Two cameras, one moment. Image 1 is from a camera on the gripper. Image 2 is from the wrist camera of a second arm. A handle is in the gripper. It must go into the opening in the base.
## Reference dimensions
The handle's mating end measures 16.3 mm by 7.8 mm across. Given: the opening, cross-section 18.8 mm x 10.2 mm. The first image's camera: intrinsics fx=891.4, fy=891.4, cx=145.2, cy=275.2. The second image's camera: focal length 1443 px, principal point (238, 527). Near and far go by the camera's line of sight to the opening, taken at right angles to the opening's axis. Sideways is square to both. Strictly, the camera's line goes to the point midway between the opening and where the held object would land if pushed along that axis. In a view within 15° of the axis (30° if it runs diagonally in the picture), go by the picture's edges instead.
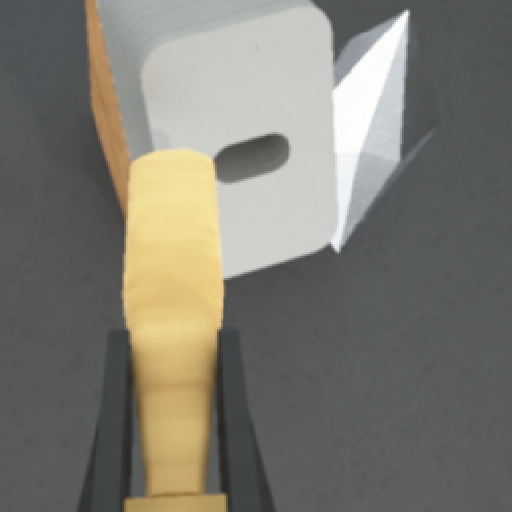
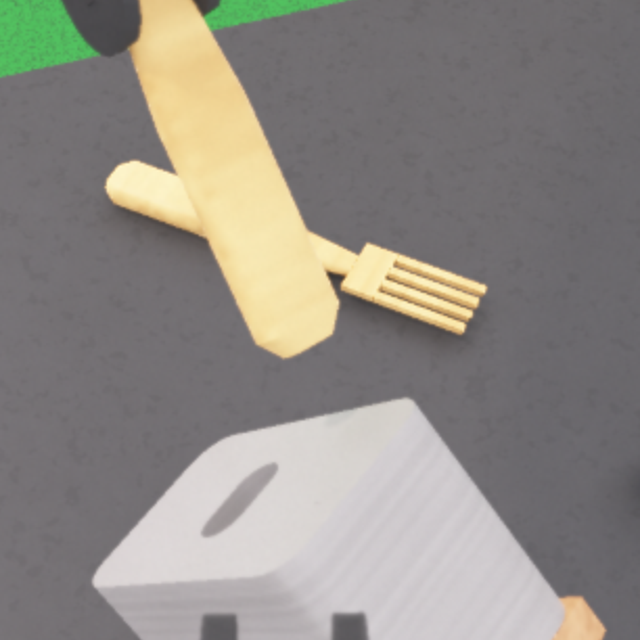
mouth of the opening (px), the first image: (251, 158)
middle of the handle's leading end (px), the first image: (171, 159)
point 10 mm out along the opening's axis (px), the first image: (266, 181)
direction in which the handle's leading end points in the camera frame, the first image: [0.02, -0.64, 0.77]
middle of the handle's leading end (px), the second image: (308, 345)
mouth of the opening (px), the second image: (239, 499)
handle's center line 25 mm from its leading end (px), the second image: (243, 203)
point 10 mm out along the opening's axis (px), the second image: (204, 455)
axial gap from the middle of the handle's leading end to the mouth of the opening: 14.3 mm
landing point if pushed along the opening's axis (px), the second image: (357, 411)
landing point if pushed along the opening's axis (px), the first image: (153, 126)
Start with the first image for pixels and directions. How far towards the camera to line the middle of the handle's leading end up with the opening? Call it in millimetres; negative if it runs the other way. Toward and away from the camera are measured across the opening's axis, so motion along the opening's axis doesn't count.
-20.4
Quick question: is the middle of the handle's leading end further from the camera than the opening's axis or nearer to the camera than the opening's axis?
nearer
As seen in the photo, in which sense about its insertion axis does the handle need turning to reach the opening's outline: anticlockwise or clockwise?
anticlockwise
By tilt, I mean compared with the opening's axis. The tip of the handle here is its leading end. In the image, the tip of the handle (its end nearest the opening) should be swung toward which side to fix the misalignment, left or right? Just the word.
left
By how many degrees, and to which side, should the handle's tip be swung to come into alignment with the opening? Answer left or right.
14 degrees, left
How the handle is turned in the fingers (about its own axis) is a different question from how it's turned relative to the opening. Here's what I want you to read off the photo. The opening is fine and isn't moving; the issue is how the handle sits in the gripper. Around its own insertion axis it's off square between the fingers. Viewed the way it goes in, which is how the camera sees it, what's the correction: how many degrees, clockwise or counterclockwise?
4 degrees clockwise
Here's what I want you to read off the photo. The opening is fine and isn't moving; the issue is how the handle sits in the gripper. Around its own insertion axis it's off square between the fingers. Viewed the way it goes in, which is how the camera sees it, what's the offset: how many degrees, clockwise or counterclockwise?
4 degrees counterclockwise
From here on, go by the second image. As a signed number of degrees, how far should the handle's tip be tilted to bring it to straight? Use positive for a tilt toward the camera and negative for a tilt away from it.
-8°
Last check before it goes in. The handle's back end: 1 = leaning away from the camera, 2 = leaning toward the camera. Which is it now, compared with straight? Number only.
1
